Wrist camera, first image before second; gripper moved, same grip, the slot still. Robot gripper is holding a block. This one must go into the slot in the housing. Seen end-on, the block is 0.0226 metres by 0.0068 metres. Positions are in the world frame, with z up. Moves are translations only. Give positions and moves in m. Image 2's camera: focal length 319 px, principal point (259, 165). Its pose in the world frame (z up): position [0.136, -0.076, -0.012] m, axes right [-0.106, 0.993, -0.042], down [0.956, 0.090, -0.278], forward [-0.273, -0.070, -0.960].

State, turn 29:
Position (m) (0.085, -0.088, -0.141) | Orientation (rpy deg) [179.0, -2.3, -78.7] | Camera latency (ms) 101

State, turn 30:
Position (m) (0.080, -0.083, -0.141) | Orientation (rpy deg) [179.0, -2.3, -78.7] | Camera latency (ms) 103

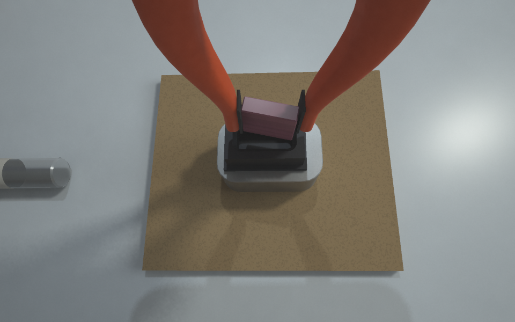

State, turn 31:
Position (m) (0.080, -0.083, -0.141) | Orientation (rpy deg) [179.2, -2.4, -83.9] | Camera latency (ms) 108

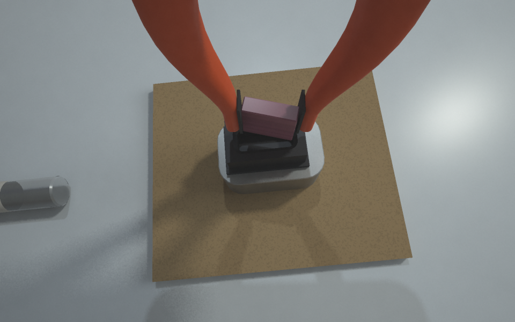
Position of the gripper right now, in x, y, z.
(0.080, -0.083, -0.141)
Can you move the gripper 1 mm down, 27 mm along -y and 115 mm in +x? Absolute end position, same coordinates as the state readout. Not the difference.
(0.195, -0.110, -0.142)
